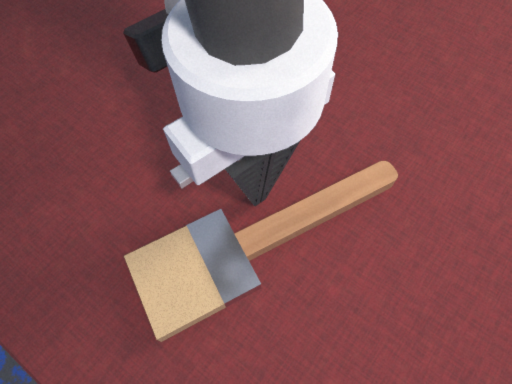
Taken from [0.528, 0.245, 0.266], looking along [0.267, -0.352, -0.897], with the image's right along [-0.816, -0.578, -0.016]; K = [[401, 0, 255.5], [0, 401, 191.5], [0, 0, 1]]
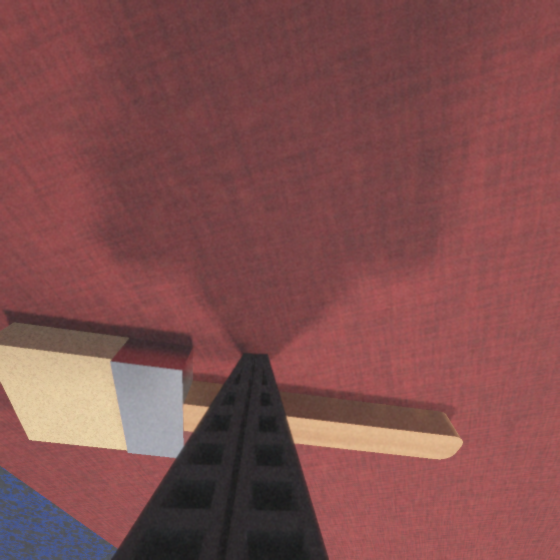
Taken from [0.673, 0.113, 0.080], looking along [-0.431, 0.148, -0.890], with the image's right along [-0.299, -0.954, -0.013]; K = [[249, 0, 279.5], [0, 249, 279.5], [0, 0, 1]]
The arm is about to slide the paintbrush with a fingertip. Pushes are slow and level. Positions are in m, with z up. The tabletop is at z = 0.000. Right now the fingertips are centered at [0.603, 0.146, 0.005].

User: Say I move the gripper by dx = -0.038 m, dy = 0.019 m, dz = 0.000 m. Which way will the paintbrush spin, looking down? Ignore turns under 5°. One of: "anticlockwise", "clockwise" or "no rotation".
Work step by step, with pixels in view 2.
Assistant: The push goes from [256, 363] to [245, 427].
In view 2, it goes mostly down.
The center of mass is at [191, 406]. Projected to the push's height, it's at [192, 402].
The push's line passes right of the center of mass.
Pushing down, right of the center of mass, turns it clockwise.
Answer: clockwise

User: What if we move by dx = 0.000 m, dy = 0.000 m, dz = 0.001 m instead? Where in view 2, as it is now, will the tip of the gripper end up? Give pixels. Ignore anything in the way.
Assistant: [255, 366]

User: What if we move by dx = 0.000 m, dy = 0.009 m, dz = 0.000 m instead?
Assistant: [235, 368]

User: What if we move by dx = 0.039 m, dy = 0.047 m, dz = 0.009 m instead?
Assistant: [82, 330]
